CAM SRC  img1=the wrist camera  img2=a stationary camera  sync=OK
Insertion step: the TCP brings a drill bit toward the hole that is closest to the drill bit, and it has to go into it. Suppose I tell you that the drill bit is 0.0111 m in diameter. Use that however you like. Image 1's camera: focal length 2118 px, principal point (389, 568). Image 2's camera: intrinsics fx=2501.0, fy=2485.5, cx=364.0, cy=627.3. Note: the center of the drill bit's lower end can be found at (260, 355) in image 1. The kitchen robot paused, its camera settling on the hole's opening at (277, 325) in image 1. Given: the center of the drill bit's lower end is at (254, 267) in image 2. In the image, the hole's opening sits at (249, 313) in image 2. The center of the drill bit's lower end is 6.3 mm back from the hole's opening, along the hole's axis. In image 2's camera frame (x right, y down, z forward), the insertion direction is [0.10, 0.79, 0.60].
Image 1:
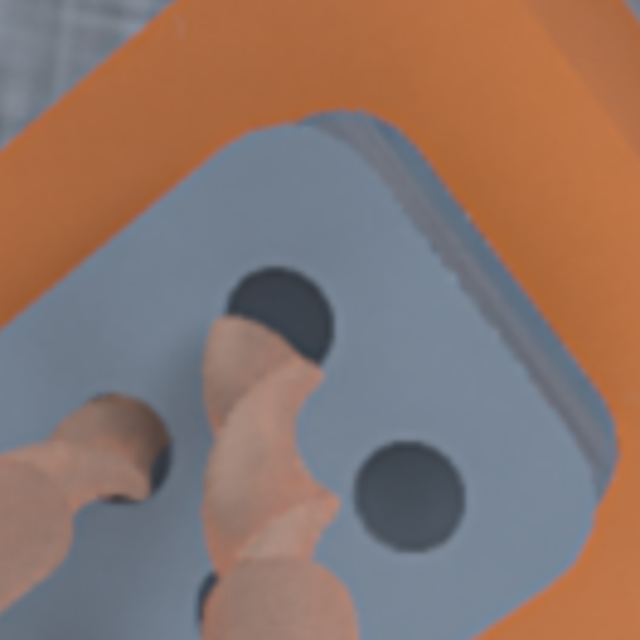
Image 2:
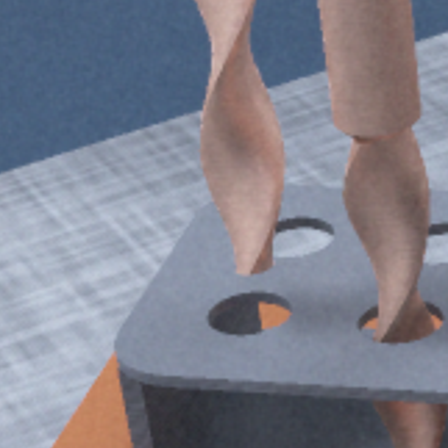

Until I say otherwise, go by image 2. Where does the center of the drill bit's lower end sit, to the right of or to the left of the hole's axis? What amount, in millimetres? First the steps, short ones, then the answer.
Leading end at (254, 267), hole at (249, 313)
Gap along the axis ≈ 6.3 mm
Pushed straight in, it lands at (261, 308)
Its miss has a component of 12.2 px to the right
Scale that way ≈ 7.49 px/mm
Offset = 12.2 / 7.49 = 1.6 mm
Answer: 1.6 mm right
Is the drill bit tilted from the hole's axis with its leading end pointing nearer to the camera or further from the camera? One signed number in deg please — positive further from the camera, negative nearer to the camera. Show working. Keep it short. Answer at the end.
If it were straight, the drill bit would be seen about 61° from end-on
It's seen about 80° from end-on
Its rear end leans 80 - 61 = 19° further from the camera, so its leading end points nearer to the camera
Answer: -19
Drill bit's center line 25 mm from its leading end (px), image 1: (268, 463)
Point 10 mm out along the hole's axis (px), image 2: (239, 247)
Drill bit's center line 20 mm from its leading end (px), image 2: (238, 115)
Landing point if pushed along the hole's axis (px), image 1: (277, 344)
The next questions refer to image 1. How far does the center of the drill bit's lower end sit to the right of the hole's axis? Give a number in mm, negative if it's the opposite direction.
-0.1
